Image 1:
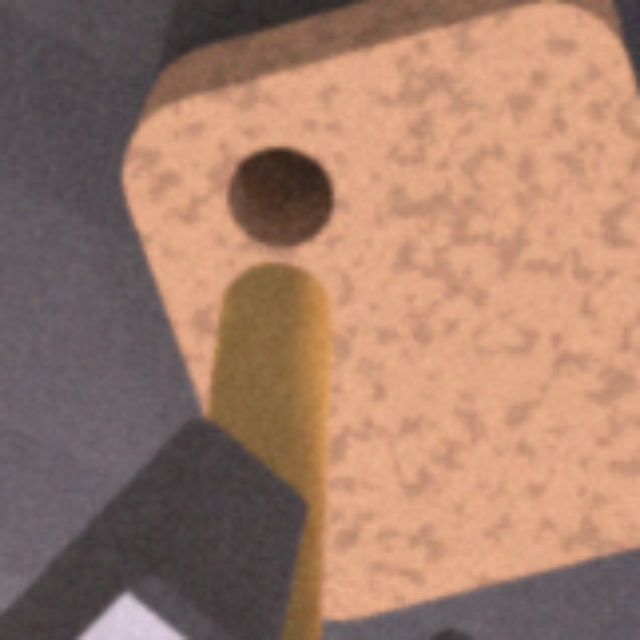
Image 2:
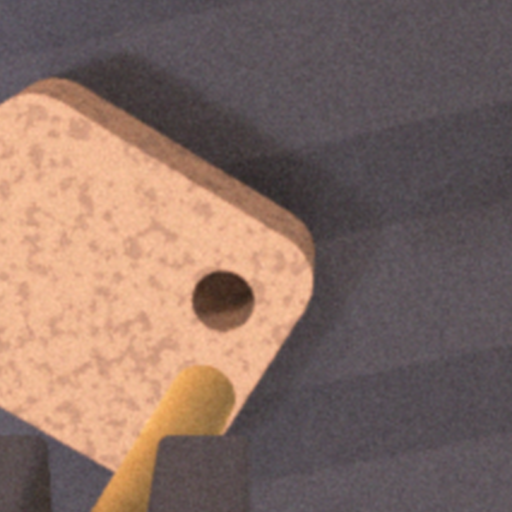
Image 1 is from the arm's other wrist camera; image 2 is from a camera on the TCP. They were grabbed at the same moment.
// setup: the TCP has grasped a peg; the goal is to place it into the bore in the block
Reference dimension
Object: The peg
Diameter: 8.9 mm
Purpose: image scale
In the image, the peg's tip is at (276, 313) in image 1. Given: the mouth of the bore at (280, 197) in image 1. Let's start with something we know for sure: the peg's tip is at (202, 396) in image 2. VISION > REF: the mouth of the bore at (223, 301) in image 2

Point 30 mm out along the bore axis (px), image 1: (255, 317)
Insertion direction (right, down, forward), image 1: [-0.02, -0.40, 0.91]
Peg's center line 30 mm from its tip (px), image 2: (158, 478)
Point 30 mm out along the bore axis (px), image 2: (205, 363)
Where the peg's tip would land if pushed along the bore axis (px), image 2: (223, 320)
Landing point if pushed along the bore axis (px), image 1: (302, 174)
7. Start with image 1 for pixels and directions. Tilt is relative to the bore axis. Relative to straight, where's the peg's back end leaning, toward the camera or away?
It's leaning away from the camera.
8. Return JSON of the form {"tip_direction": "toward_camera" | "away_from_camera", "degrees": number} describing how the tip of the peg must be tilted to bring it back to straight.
{"tip_direction": "away_from_camera", "degrees": 4}
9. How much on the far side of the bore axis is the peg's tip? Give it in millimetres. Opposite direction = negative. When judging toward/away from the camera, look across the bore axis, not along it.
-2.7
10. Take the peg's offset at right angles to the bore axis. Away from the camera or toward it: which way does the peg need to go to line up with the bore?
away
